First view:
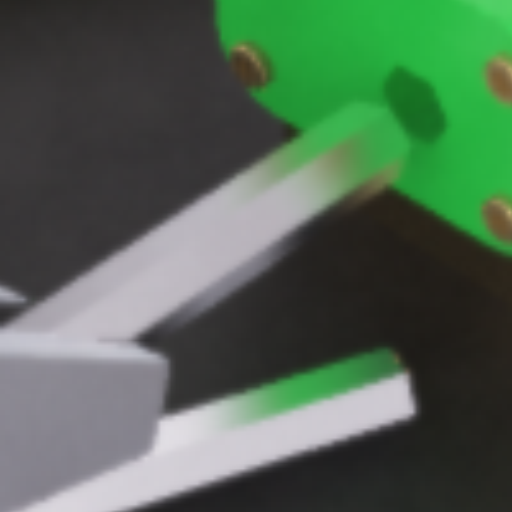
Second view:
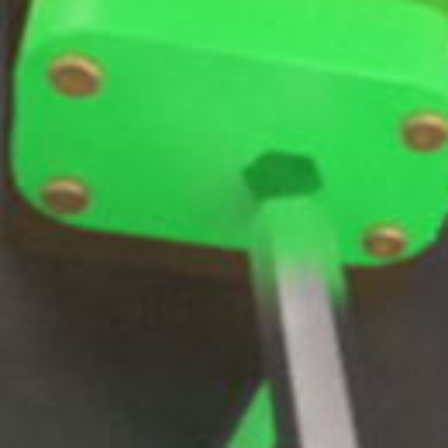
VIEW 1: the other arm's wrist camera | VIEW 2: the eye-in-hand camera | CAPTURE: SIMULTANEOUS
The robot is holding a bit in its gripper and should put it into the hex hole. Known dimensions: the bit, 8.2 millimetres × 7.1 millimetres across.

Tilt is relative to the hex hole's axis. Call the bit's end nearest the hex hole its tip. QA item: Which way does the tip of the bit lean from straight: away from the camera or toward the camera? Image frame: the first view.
The tip leans 11° away from the camera.

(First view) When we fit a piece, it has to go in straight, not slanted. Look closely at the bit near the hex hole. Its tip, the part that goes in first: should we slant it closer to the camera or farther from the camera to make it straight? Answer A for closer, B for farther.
A

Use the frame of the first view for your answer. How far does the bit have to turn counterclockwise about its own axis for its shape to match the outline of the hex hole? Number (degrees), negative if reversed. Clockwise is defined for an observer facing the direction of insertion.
-13

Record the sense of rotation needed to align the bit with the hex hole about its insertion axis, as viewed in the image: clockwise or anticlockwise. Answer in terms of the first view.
clockwise

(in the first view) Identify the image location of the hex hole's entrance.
[414, 105]

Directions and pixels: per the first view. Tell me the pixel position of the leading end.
[379, 137]

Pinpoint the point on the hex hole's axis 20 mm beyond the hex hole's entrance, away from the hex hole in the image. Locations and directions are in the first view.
[263, 209]

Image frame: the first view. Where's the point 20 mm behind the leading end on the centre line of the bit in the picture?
[245, 226]

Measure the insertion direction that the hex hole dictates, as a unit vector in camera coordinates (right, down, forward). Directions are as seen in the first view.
[0.64, -0.50, 0.59]

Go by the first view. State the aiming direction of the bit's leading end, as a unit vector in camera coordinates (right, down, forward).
[0.53, -0.42, 0.73]

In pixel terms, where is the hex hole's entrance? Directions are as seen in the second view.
[282, 178]

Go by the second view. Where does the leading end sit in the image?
[288, 222]

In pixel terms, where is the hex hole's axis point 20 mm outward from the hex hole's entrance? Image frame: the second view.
[274, 341]

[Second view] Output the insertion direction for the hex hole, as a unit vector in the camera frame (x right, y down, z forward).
[-0.02, -0.76, 0.65]

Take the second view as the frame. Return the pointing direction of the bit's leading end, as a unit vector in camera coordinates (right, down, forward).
[-0.17, -0.66, 0.73]

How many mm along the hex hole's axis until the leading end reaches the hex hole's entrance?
6 mm

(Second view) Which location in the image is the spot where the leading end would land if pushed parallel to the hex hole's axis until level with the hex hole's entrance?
[290, 180]

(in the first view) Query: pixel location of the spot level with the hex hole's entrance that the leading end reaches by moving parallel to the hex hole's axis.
[421, 109]

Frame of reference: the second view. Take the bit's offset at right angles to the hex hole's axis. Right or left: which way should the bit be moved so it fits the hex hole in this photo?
left

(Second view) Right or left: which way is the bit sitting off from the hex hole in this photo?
right

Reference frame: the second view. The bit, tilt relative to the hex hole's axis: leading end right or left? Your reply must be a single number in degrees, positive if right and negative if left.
-8

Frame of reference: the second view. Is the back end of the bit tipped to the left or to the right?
right

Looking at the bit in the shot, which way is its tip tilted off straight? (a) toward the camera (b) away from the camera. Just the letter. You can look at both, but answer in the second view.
b

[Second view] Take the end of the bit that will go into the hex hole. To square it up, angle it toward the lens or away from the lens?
Toward the lens
